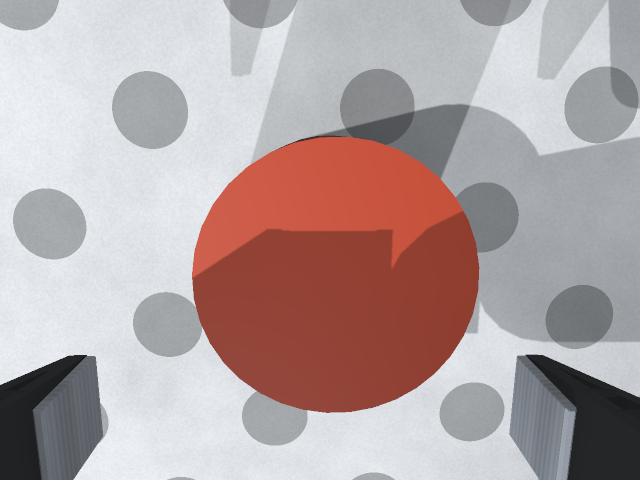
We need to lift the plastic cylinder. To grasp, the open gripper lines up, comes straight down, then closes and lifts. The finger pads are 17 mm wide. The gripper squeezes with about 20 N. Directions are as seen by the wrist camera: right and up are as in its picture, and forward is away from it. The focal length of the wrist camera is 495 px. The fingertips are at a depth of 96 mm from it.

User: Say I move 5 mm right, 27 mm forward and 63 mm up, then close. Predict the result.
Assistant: It slips out as the fingers close.
